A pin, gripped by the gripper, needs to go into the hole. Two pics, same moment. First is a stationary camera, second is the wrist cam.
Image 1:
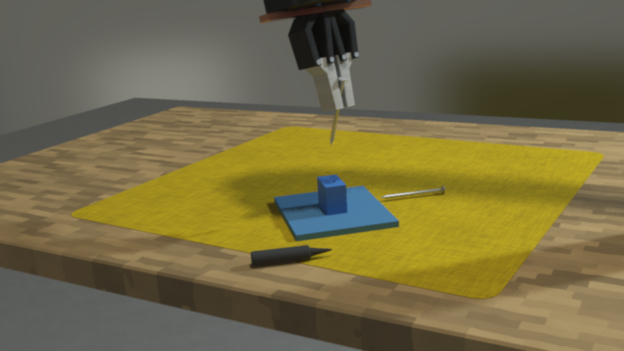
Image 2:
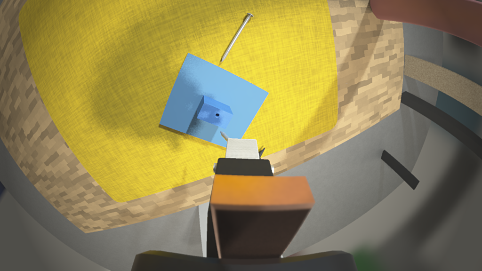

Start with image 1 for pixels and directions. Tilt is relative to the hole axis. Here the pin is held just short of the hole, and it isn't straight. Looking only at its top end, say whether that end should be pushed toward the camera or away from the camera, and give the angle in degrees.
Away from the camera, 12°
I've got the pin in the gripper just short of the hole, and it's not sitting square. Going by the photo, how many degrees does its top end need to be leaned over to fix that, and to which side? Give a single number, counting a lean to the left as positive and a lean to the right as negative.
12°
